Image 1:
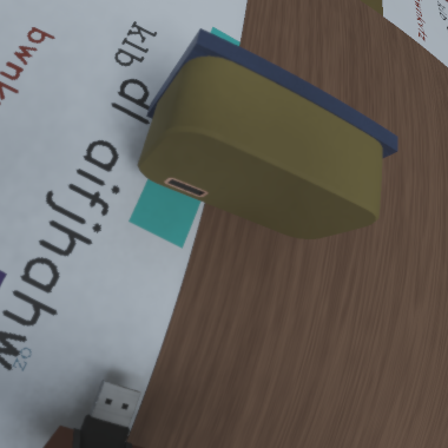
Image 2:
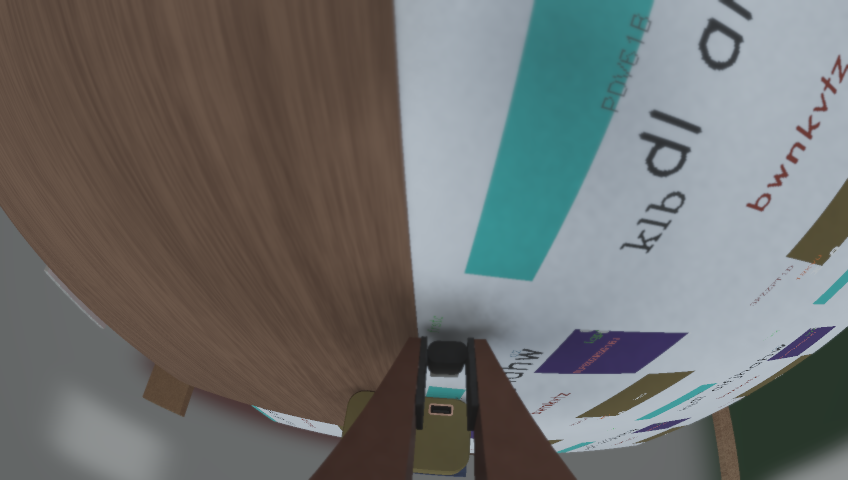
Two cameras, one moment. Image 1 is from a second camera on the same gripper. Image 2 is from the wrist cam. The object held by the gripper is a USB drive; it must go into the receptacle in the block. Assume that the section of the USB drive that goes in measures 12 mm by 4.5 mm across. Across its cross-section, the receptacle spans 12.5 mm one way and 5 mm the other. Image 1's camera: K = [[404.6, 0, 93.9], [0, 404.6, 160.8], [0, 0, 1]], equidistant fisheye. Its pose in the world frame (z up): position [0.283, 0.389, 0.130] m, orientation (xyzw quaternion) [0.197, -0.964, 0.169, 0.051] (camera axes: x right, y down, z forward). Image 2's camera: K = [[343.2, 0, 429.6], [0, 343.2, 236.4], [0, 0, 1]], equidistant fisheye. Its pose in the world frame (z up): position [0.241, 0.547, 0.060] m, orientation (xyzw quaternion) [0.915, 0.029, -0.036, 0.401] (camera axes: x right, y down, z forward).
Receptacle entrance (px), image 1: (186, 187)
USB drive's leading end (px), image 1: (121, 386)
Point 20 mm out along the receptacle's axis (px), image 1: (169, 243)
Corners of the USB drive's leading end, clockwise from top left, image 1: (101, 379), (137, 390), (141, 392), (104, 381)
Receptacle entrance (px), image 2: (440, 409)
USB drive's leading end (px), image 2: (444, 372)
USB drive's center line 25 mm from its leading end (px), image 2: (447, 355)
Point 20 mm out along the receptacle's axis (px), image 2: (441, 401)
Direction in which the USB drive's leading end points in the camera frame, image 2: [-0.01, 0.60, 0.80]
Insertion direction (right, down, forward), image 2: [0.01, 0.68, 0.73]
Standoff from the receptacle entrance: 67.4 mm
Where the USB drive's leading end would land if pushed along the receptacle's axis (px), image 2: (441, 409)
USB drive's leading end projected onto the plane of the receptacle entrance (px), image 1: (186, 187)
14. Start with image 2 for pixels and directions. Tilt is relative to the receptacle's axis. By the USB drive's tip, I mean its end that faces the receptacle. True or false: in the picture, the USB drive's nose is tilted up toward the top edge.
True
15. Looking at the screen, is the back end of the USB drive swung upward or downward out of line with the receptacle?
downward
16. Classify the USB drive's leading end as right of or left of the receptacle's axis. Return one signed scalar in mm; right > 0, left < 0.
0.0
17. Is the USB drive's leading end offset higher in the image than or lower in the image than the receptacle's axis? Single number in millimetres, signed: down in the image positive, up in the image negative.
0.0
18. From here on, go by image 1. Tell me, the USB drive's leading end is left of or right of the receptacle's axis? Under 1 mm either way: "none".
none
